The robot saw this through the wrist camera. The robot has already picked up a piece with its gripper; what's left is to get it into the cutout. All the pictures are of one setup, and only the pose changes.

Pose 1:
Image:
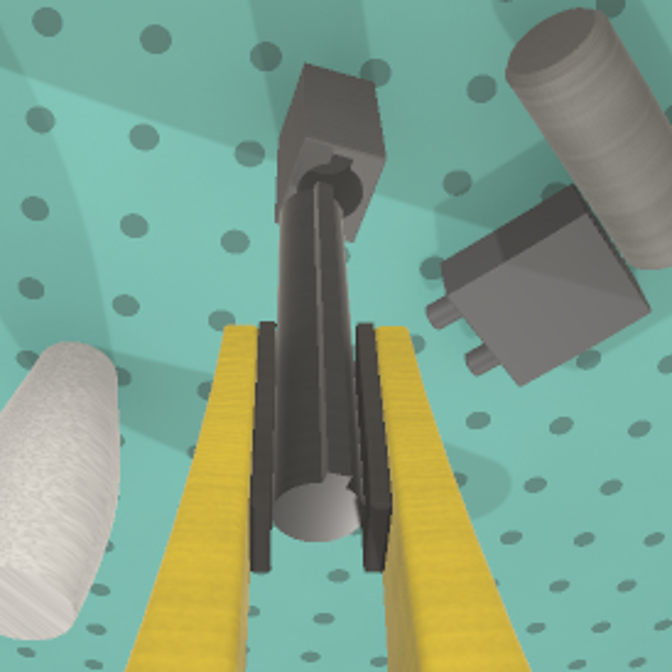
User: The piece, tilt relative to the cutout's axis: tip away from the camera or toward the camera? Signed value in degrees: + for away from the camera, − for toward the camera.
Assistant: 0
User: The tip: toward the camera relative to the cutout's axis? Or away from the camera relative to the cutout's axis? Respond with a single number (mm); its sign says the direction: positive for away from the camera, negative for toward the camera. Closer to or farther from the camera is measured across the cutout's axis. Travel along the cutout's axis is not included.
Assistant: 1.1
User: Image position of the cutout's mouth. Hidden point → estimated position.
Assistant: (329, 192)

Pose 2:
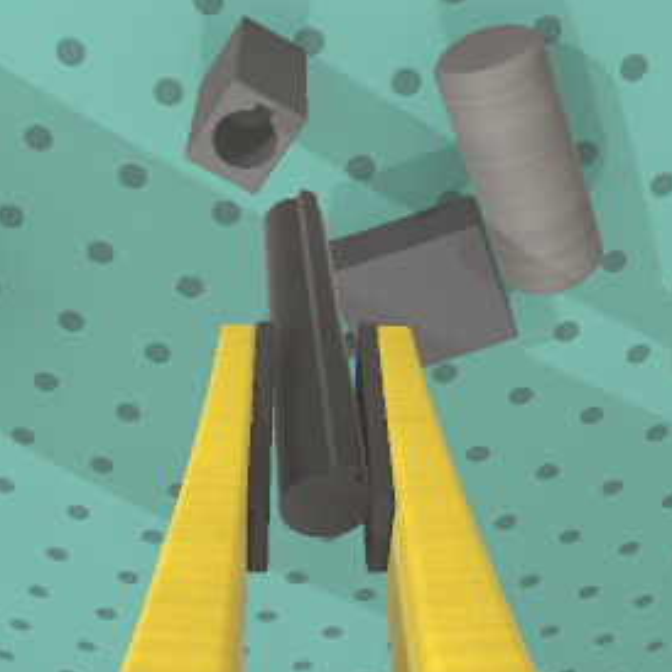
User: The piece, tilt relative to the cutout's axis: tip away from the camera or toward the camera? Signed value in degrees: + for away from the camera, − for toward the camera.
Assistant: 3
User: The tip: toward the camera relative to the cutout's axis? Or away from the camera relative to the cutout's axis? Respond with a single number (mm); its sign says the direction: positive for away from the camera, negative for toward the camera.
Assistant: 10.1
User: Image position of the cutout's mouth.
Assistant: (245, 140)

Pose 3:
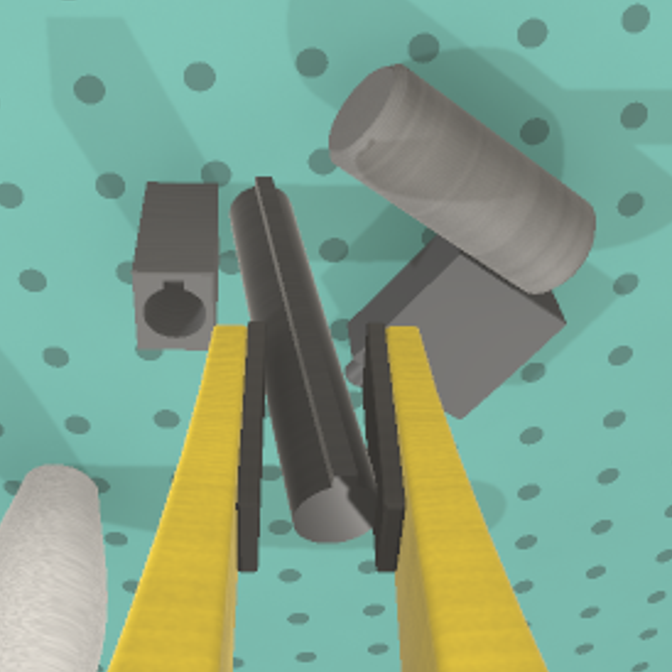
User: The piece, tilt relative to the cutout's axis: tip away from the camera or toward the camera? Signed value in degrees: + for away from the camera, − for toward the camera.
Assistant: -1
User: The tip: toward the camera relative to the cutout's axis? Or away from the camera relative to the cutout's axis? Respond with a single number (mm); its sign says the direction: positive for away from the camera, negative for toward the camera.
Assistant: -25.9
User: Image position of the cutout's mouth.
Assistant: (174, 313)

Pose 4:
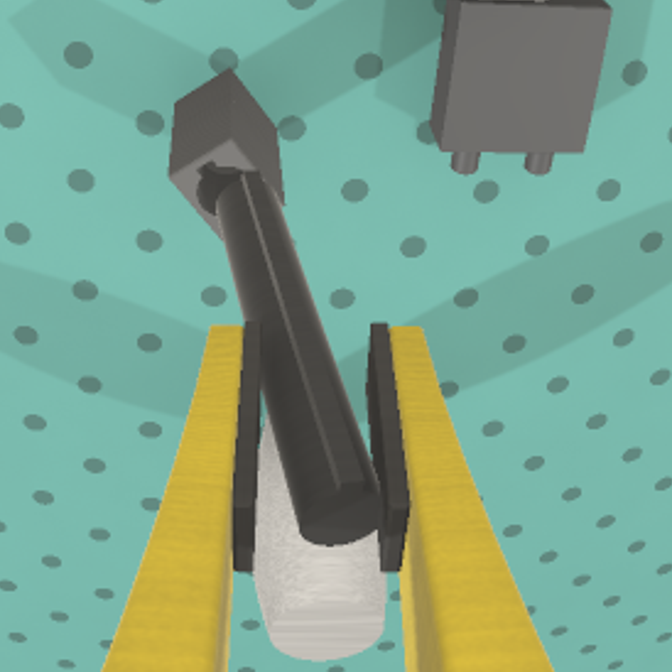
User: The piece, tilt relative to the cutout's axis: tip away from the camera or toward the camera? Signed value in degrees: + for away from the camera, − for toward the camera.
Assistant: -3
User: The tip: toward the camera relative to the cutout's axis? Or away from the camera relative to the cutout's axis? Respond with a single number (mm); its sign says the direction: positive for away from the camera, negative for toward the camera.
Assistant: -11.0
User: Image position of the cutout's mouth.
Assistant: (226, 192)

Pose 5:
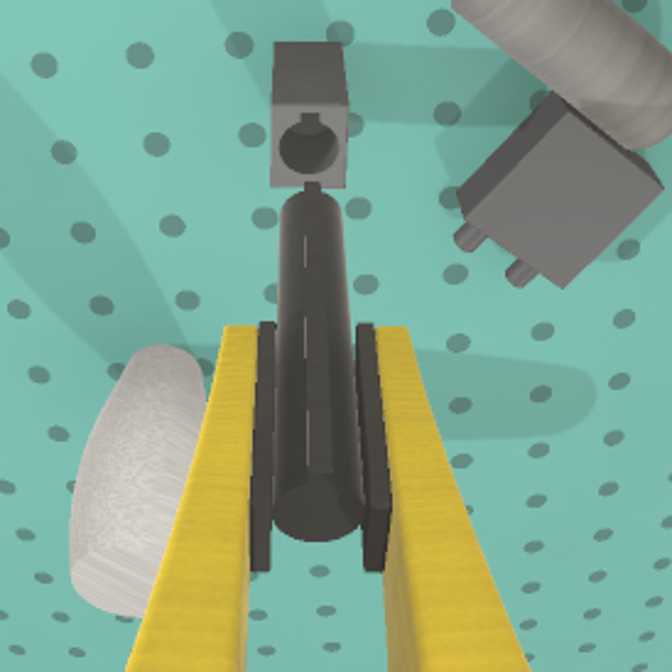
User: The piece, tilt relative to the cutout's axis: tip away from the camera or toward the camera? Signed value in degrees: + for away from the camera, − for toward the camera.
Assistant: 0
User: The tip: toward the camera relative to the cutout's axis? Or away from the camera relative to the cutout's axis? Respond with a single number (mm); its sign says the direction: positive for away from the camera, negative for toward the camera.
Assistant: 0.0
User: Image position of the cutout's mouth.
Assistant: (309, 148)
